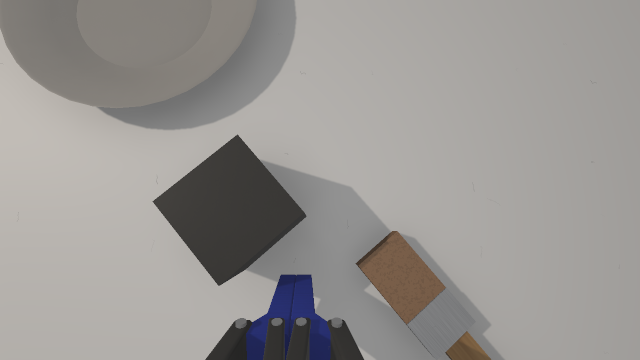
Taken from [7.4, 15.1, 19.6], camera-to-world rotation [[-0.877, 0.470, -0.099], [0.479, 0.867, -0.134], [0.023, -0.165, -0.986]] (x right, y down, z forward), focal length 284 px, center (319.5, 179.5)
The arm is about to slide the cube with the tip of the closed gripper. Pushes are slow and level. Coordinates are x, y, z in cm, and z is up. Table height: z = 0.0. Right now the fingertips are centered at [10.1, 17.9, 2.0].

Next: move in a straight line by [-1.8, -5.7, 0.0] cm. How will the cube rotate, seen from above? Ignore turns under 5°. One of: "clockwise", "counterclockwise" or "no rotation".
counterclockwise

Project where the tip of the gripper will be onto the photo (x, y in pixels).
[278, 193]

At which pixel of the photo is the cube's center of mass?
[241, 210]

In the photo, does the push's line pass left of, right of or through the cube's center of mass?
Right of it
